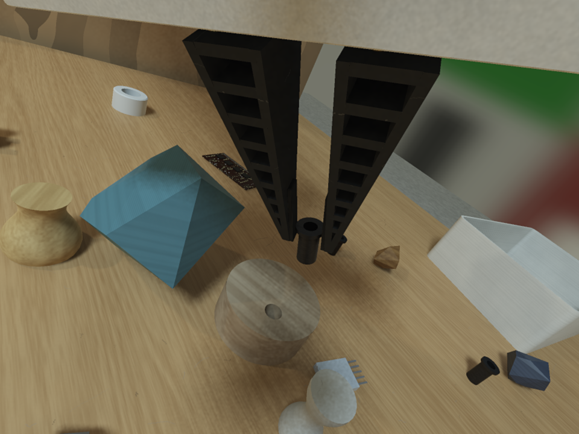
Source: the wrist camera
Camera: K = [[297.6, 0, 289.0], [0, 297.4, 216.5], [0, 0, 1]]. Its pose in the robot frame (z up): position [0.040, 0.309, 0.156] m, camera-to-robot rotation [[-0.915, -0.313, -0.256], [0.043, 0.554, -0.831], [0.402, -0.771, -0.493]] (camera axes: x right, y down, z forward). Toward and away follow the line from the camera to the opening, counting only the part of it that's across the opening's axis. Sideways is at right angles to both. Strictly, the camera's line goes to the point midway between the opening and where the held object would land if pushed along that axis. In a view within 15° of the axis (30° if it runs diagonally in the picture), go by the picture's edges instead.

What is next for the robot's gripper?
Tilt the grasped bushing's tail end 16.7° to the right and 12.9° away from the viewer, pivoting on its tip. Then push it straight in.
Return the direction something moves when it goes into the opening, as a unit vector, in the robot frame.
[0.00, 0.00, -1.00]
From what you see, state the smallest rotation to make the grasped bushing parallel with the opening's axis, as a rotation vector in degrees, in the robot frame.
[4, -21, 0]
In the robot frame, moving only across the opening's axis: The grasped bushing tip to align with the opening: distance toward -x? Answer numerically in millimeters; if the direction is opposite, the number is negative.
+0.1
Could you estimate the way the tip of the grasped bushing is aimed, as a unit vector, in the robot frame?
[-0.35, -0.07, -0.93]
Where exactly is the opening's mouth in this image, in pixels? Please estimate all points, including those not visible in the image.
(273, 311)
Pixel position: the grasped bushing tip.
(306, 257)
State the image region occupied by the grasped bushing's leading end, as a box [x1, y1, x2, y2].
[296, 250, 316, 264]
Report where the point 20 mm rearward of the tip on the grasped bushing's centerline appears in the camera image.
(310, 226)
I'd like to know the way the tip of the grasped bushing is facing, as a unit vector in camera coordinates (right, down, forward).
[-0.06, 0.79, 0.61]
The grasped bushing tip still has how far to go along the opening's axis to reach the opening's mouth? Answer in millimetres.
44.6 mm
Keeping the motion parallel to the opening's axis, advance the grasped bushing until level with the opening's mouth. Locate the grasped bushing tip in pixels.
(273, 311)
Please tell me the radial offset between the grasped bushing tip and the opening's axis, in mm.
0.1 mm
